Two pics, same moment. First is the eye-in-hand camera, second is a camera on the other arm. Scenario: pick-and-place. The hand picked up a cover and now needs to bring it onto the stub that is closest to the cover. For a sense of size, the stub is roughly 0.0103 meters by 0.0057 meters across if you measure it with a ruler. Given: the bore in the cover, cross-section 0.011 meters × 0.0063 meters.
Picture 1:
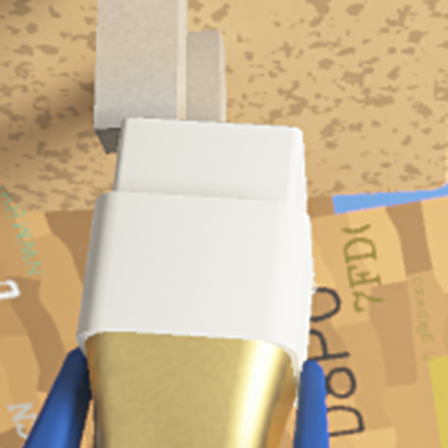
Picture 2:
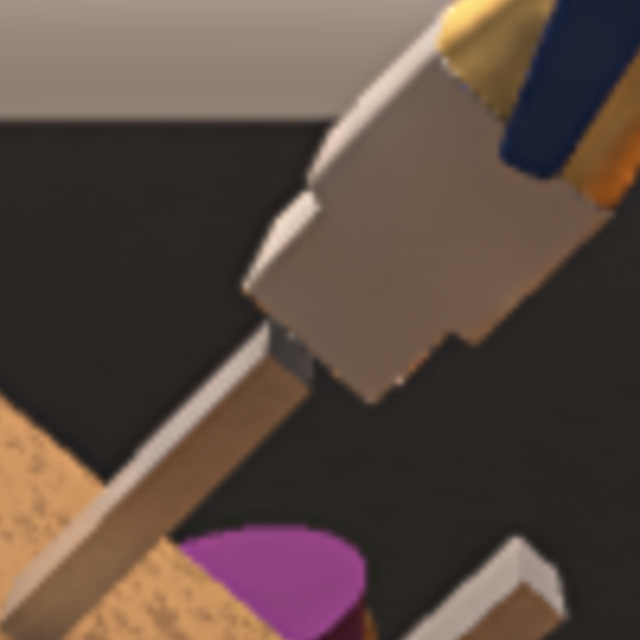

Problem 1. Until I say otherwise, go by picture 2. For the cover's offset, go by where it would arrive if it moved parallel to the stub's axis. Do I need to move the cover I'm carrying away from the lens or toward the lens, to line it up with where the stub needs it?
I need to move it toward the lens.

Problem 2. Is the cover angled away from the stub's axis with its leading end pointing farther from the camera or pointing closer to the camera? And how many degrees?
Farther, 6°

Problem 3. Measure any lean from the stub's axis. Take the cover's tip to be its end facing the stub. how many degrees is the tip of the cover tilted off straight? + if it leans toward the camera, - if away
-6°
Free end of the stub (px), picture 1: (140, 139)
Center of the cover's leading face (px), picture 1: (218, 159)
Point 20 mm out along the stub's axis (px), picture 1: (138, 285)
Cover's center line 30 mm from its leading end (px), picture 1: (194, 382)
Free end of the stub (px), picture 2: (290, 353)
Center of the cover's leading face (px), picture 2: (321, 312)
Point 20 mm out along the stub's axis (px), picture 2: (438, 203)
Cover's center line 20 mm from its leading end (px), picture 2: (464, 171)
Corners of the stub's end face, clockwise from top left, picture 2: (270, 317), (313, 355), (310, 391), (265, 351)
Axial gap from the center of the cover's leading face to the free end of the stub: 0.27 cm
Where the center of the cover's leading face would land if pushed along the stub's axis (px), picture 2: (303, 330)
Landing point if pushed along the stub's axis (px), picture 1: (218, 140)

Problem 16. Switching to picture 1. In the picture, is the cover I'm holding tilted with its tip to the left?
No

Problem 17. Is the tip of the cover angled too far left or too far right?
Too far right
